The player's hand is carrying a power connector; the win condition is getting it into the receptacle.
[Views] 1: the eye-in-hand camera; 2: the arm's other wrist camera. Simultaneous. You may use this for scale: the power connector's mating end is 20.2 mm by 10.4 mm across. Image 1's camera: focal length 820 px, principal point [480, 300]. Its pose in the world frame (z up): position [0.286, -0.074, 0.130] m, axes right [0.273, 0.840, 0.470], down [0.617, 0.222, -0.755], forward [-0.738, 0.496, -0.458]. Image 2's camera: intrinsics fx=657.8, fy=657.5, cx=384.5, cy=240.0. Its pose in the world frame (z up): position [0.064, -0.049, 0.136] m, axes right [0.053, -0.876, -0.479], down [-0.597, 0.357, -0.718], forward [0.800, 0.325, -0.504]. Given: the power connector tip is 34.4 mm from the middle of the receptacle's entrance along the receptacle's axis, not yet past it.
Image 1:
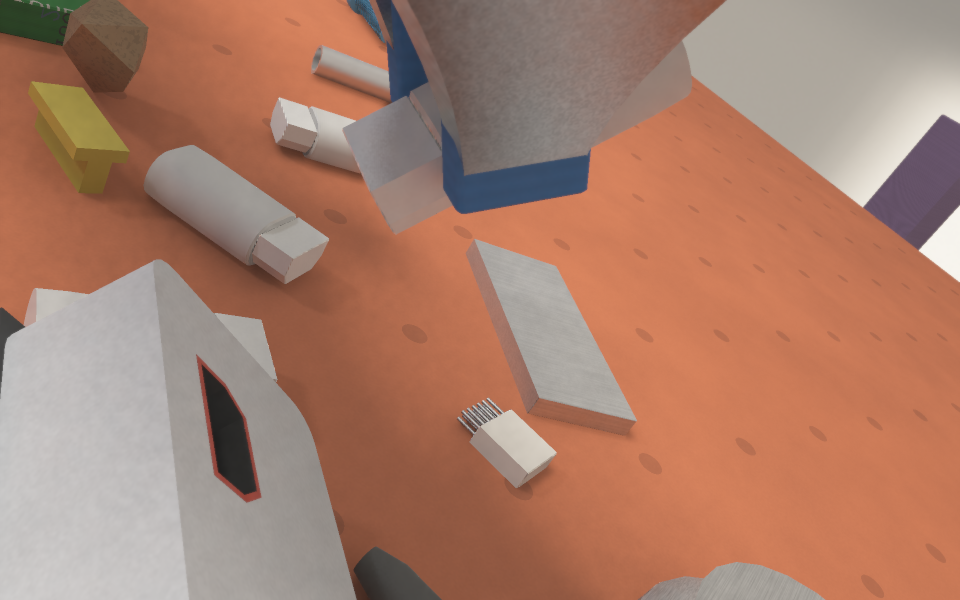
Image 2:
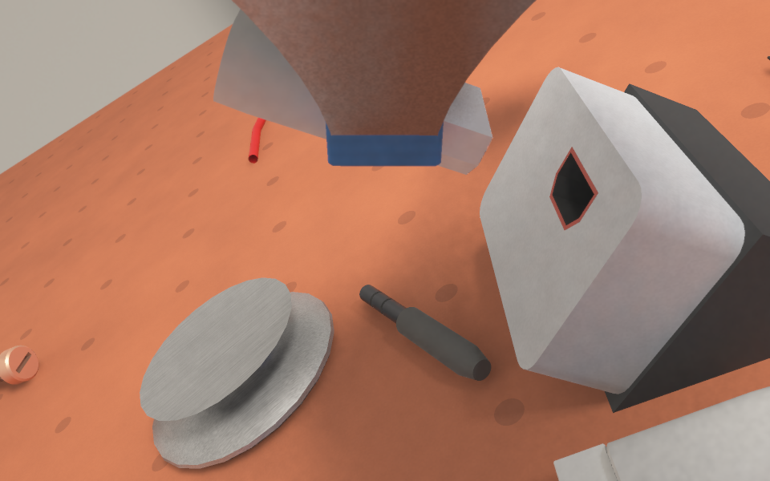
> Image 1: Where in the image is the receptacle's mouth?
[229, 434]
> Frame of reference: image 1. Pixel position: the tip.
[369, 185]
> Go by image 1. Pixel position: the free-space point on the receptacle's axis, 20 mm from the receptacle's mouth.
[352, 370]
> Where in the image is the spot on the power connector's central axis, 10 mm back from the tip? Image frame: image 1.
[428, 155]
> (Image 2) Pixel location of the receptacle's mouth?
[570, 191]
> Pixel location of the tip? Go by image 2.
[475, 134]
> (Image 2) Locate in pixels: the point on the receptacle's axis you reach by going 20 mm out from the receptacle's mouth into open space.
[495, 165]
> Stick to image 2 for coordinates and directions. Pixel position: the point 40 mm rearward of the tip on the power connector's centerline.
[275, 66]
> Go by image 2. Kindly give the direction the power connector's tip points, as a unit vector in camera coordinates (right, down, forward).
[0.94, 0.28, 0.21]
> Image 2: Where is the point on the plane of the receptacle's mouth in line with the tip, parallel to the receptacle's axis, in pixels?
[626, 187]
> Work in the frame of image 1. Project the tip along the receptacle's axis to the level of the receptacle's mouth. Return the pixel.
[165, 291]
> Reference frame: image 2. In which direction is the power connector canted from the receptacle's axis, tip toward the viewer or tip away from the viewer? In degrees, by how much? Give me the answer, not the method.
0°
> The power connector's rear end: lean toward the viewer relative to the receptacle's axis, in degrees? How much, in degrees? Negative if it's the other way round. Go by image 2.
0
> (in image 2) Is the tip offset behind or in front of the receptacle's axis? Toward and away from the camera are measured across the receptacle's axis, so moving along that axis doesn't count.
in front
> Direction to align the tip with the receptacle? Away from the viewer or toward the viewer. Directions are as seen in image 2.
away
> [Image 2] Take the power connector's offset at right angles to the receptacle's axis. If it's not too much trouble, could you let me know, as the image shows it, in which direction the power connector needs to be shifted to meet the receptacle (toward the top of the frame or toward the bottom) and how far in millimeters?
Toward the bottom of the frame, 4.8 mm
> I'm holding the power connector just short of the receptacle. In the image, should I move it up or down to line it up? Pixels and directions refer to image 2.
down
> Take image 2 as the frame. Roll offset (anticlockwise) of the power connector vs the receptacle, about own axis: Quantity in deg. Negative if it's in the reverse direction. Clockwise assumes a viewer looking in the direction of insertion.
-4
